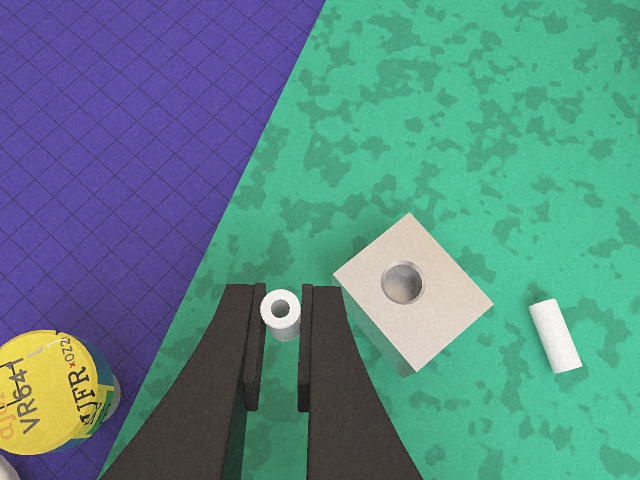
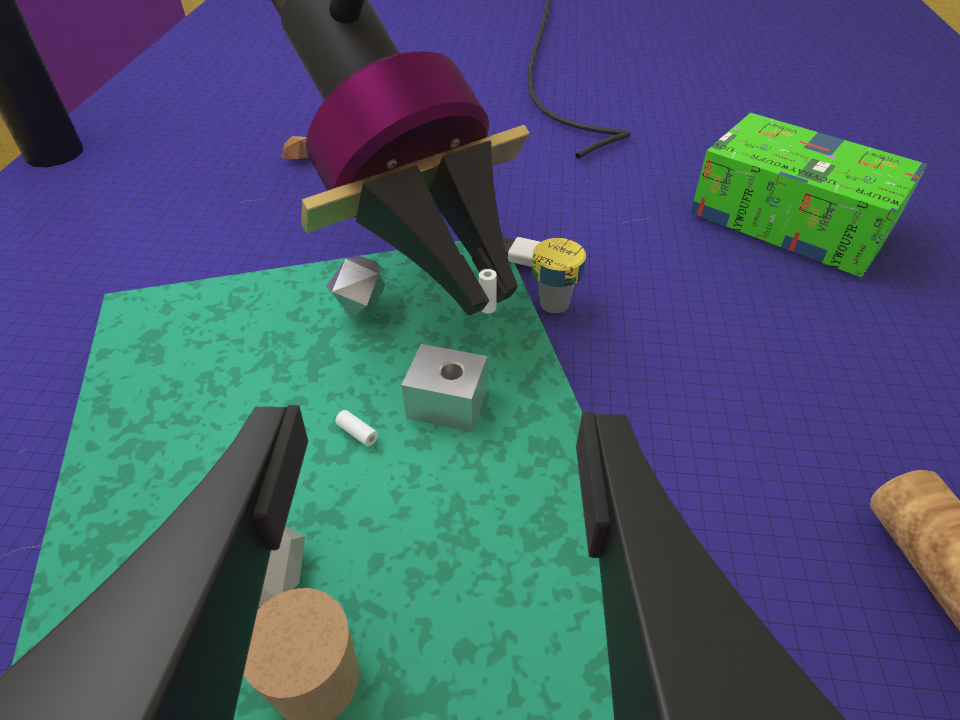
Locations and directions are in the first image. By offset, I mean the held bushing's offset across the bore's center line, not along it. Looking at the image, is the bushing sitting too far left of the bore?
Yes
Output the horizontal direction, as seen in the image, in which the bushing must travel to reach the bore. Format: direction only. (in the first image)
right
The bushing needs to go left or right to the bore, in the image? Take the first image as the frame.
Right
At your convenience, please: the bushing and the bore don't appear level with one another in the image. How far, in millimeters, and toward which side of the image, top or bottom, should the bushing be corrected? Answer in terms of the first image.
Toward the top, 13.3 mm
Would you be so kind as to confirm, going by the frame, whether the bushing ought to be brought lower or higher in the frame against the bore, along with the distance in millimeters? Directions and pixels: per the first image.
Higher, 13.3 mm
